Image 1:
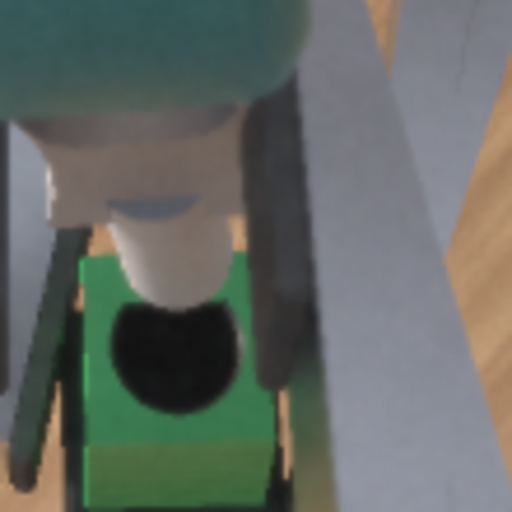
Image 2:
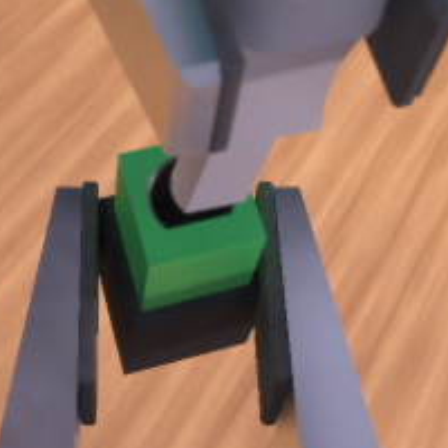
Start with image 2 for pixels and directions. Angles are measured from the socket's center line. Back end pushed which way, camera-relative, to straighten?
Toward the camera.

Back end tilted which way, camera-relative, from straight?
Away from the camera.

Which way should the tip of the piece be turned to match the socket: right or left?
Right

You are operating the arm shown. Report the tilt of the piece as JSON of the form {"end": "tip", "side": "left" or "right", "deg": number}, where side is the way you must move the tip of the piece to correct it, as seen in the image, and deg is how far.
{"end": "tip", "side": "right", "deg": 5}

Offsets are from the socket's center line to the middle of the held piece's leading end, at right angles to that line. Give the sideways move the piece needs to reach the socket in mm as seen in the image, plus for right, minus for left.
-1.3 mm

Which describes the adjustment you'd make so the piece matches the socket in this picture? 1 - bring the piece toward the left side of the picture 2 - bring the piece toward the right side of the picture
1

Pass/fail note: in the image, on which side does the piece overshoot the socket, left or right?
Right

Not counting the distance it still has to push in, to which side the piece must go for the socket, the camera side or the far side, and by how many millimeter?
To the far side, 2.2 mm.
